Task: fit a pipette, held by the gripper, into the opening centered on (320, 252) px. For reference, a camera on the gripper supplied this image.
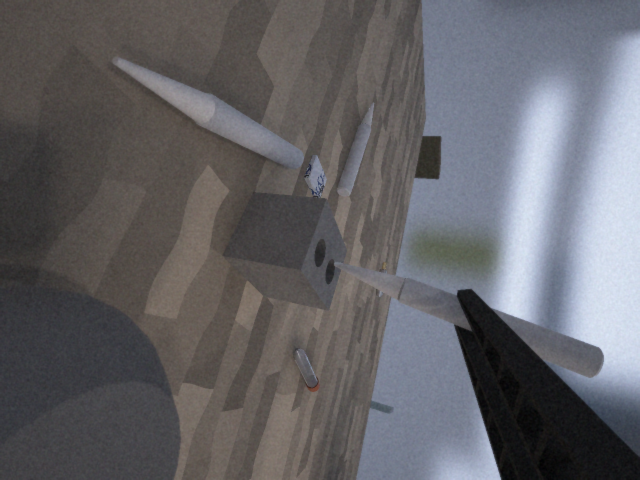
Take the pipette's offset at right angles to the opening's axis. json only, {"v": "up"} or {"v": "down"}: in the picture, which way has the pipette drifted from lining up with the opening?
{"v": "down"}

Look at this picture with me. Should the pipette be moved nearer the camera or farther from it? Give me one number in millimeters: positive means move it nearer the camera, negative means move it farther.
+12.2 mm

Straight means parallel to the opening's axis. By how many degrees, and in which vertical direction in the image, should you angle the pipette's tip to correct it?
11° down

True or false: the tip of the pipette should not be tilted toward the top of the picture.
True
